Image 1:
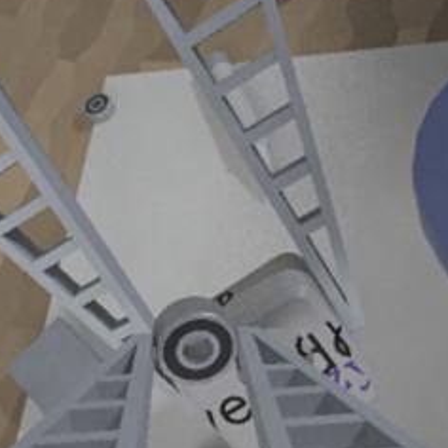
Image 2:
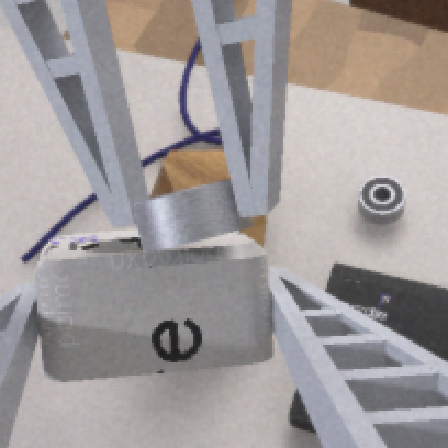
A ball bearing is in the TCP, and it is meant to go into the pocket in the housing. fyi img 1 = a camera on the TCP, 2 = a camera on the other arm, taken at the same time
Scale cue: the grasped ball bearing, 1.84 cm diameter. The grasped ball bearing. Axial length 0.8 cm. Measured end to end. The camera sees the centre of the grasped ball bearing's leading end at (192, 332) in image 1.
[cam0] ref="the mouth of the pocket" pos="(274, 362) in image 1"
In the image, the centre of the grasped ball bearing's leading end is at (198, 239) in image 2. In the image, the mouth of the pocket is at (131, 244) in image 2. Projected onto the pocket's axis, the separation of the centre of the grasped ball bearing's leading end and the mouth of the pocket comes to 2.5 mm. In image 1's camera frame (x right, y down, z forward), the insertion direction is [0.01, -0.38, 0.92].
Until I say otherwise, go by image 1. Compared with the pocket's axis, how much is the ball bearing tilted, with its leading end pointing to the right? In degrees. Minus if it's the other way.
-12

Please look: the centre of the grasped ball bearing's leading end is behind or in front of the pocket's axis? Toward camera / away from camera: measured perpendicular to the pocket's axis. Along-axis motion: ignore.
In front
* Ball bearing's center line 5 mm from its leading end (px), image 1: (195, 343)
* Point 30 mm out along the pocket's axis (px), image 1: (285, 443)
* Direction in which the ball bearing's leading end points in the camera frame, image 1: [-0.19, -0.39, 0.90]
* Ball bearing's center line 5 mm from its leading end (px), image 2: (190, 209)
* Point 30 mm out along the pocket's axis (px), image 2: (118, 81)
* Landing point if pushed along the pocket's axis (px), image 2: (199, 254)
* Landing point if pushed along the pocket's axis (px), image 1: (192, 326)
